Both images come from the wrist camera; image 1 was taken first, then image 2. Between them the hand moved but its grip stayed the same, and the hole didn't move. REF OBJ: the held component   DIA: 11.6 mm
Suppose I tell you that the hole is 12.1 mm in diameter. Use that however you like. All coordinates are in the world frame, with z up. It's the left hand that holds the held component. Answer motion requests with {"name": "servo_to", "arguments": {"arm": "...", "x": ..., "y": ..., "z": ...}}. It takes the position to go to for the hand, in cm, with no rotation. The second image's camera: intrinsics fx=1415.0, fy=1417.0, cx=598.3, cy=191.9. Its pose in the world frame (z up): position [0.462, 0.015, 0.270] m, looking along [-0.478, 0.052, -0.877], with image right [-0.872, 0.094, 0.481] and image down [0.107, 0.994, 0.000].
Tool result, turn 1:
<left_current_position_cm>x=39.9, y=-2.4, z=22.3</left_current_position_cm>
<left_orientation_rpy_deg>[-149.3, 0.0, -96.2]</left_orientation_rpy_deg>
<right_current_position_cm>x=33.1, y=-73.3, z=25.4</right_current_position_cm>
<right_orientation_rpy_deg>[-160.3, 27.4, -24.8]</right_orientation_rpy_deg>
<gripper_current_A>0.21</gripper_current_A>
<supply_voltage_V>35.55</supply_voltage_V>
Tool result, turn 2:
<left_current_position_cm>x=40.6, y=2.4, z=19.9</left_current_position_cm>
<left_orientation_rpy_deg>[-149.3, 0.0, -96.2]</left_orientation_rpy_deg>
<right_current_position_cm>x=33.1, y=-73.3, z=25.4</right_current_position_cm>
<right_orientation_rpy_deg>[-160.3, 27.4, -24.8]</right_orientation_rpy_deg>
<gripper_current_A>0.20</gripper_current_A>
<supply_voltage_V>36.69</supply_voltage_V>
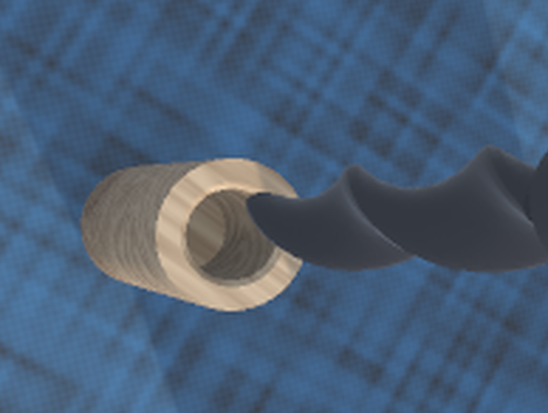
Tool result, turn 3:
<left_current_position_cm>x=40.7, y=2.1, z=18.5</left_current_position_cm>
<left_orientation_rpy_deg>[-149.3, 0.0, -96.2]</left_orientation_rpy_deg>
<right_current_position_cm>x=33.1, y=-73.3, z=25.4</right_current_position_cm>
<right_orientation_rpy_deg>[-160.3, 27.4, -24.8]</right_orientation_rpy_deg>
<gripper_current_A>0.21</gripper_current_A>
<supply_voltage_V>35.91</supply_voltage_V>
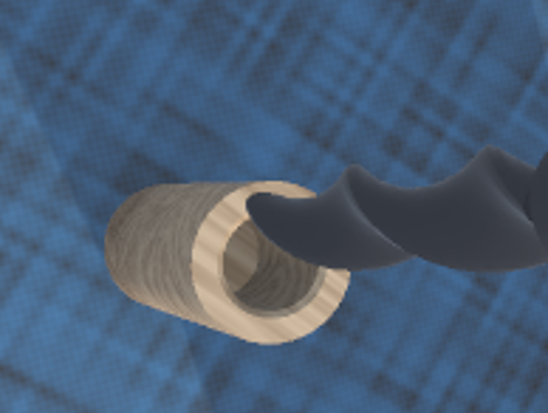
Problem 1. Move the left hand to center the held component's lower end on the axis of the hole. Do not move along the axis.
{"name": "servo_to", "arguments": {"arm": "left", "x": 40.8, "y": 2.6, "z": 18.5}}

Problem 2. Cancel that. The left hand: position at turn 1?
x=39.9, y=-2.4, z=22.3

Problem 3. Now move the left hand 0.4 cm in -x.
{"name": "servo_to", "arguments": {"arm": "left", "x": 40.3, "y": 2.1, "z": 18.5}}
